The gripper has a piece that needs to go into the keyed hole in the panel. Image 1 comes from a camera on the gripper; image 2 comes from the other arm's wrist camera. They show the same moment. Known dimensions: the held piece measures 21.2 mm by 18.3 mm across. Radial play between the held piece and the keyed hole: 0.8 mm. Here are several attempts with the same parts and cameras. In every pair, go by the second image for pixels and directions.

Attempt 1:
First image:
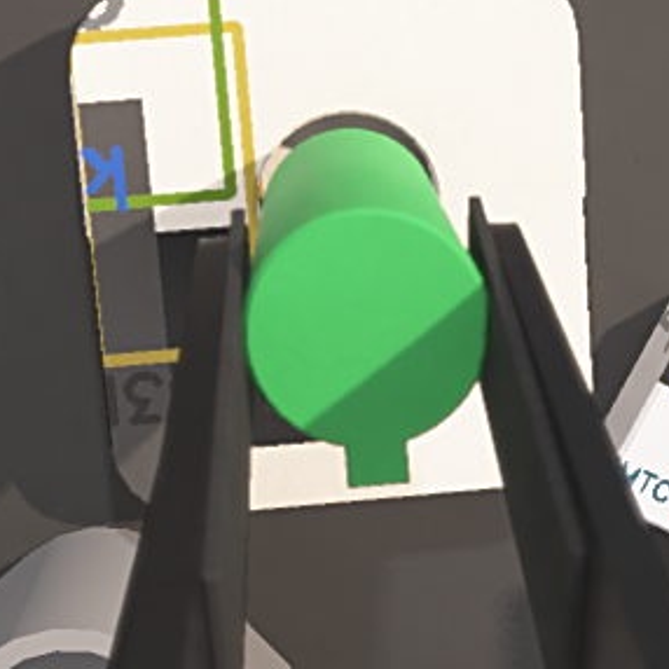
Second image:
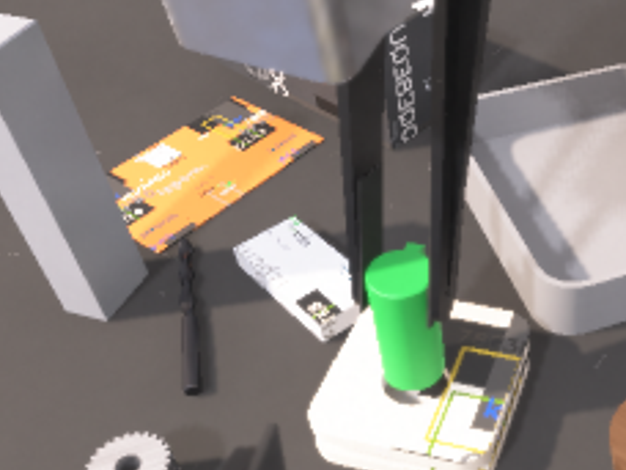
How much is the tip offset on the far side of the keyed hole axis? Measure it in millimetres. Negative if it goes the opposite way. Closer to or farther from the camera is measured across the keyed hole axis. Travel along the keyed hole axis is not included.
0.0
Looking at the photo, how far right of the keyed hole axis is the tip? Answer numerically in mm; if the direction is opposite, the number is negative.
0.0

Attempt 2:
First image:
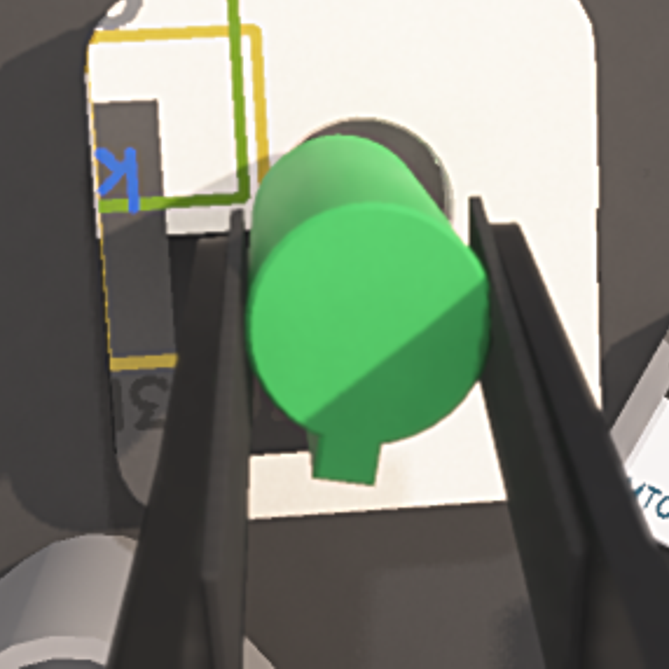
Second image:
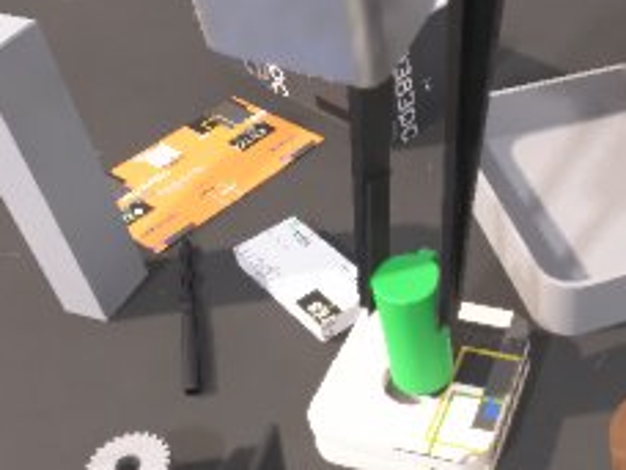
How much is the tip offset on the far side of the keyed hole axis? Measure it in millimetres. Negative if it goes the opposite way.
-1.1
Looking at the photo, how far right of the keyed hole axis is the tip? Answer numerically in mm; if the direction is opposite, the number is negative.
2.4

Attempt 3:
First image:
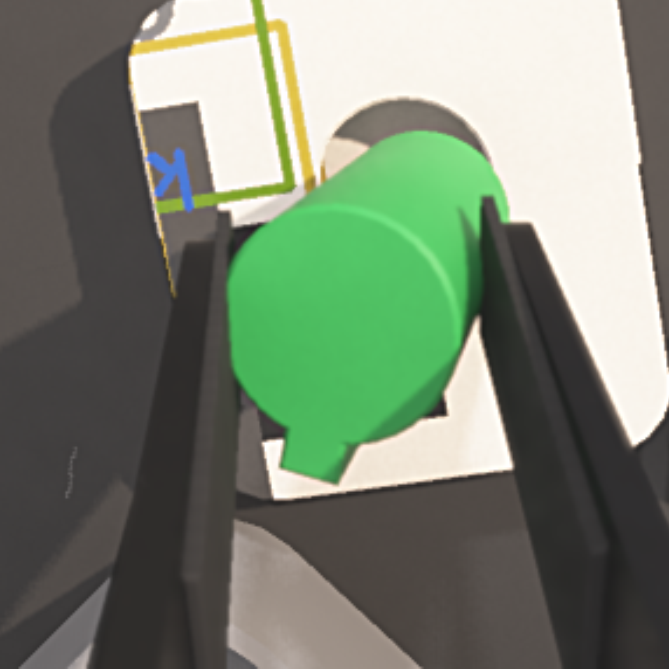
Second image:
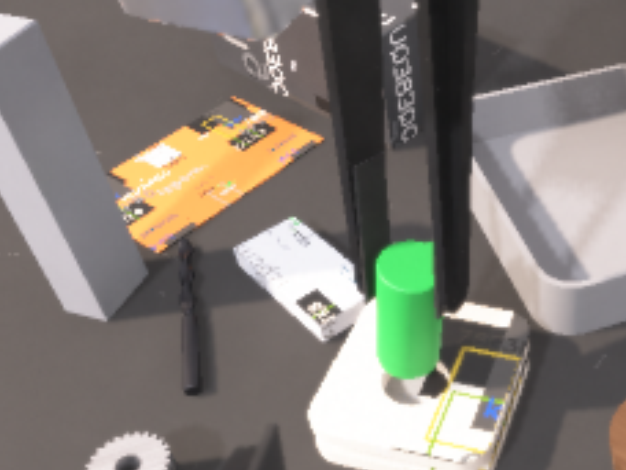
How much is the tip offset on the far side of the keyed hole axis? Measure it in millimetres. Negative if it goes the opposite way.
2.5
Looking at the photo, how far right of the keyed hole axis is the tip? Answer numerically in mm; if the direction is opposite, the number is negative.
-1.1

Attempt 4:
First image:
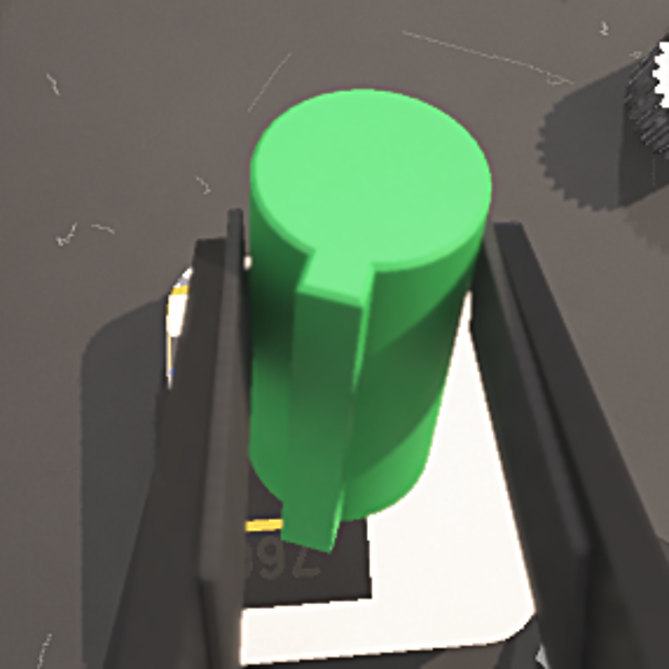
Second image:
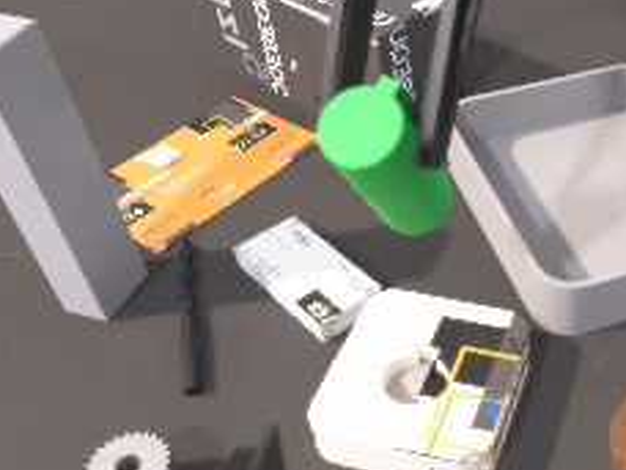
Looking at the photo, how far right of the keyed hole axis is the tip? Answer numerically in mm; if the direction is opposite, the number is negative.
6.6
